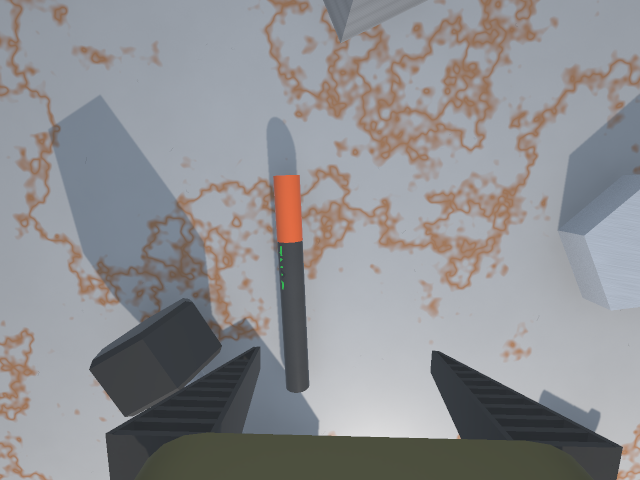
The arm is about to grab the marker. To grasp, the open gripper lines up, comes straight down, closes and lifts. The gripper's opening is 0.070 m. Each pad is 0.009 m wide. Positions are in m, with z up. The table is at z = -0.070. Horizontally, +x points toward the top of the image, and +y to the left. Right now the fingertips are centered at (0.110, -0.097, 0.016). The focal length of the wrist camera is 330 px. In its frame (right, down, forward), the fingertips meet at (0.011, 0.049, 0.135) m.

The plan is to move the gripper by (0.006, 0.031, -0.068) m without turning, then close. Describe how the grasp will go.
The fingers miss it, and close on air.

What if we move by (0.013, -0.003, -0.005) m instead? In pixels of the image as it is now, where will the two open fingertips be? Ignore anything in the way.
(268, 323) and (436, 327)
